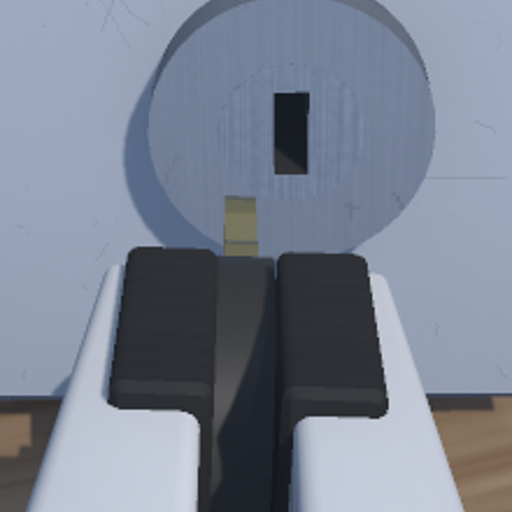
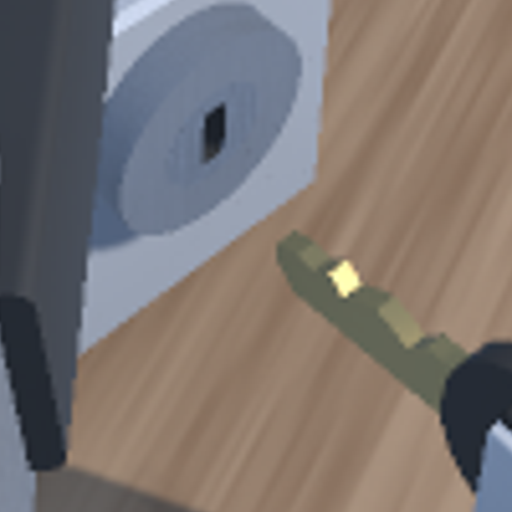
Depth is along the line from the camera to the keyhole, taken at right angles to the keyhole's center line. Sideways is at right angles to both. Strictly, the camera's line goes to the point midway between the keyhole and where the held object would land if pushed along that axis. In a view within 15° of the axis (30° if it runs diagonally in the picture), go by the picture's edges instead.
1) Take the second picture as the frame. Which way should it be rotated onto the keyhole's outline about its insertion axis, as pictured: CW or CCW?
CCW

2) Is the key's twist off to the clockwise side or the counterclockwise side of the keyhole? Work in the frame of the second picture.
clockwise

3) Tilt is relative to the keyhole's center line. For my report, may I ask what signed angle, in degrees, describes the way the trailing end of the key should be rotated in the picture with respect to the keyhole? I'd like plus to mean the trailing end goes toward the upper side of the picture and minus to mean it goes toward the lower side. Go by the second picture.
-2°

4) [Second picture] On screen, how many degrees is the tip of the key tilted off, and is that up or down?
2°, down

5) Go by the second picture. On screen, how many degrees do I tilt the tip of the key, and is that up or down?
2°, up

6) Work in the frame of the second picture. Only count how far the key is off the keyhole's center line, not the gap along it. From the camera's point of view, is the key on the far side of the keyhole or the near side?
The near side

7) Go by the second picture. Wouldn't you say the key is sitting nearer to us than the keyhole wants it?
Yes

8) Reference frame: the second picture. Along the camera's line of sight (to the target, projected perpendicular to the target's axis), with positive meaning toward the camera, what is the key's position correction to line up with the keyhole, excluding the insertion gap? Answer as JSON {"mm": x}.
{"mm": -2.4}

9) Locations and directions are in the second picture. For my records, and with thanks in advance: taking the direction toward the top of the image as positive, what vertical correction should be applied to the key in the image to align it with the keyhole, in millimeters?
+3.8 mm

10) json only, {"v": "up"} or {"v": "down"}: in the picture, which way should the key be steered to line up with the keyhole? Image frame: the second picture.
{"v": "up"}

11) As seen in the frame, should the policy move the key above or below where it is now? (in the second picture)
Above
